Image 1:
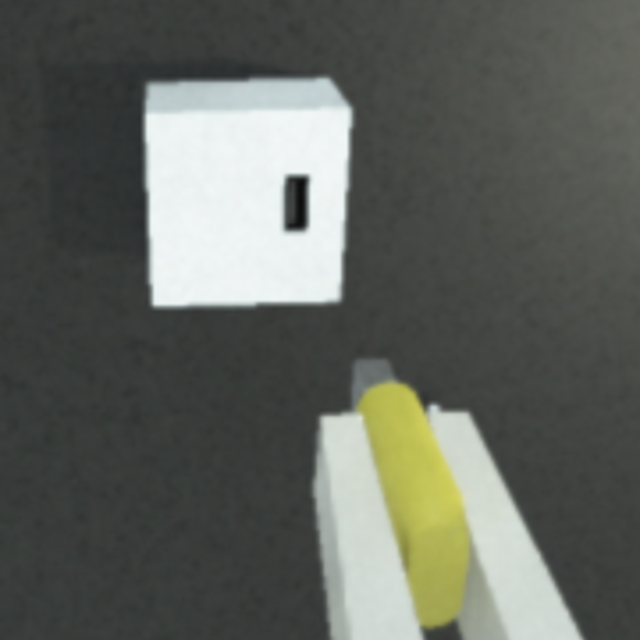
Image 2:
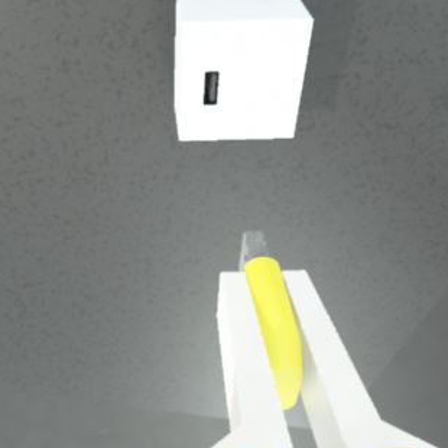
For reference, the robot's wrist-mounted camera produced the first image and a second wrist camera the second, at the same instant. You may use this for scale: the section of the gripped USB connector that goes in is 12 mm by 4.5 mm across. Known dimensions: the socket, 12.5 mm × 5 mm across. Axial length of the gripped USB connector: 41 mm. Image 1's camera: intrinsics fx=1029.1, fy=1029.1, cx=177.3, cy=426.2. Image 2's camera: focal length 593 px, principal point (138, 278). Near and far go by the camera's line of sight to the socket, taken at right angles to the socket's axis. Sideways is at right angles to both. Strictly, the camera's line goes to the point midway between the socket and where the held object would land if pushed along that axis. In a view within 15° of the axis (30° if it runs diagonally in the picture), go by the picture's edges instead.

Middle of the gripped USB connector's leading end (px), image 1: (367, 396)
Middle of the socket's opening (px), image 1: (296, 204)
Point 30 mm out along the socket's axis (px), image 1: (313, 251)
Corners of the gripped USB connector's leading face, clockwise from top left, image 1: (354, 358), (386, 357), (380, 433), (349, 434)
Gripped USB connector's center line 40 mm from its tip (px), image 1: (434, 570)
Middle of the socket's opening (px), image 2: (211, 88)
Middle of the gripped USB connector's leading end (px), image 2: (250, 250)
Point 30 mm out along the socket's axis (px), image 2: (221, 130)
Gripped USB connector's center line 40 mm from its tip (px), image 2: (281, 384)
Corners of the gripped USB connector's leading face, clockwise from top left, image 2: (243, 231), (262, 230), (256, 269), (238, 269)
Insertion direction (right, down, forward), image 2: [-0.02, -0.67, 0.74]
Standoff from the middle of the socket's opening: 89.8 mm
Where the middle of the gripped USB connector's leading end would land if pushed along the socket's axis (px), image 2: (210, 88)
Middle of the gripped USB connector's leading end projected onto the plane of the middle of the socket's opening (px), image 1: (296, 204)
